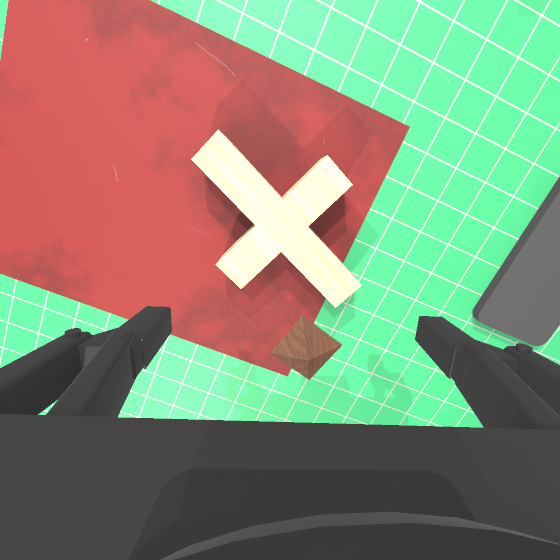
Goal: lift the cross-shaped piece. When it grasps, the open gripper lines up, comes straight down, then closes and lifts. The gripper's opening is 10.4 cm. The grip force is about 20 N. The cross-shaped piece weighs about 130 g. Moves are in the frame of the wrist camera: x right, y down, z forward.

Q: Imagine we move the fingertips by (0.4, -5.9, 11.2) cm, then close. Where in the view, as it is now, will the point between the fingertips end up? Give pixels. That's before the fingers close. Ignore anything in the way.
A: (293, 227)

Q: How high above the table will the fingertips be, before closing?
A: 2.1 cm

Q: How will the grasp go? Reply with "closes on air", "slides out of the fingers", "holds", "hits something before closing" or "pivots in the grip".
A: holds

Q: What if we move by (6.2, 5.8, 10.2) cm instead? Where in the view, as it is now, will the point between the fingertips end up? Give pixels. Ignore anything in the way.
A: (371, 382)

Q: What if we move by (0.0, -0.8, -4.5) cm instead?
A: (302, 318)

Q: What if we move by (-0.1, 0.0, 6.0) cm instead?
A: (289, 310)

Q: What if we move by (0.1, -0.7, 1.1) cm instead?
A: (297, 304)

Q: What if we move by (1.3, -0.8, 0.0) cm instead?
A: (326, 304)

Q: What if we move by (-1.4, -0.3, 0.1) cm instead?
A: (261, 317)

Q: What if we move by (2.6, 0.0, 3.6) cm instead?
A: (341, 314)

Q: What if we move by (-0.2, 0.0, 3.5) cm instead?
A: (288, 314)
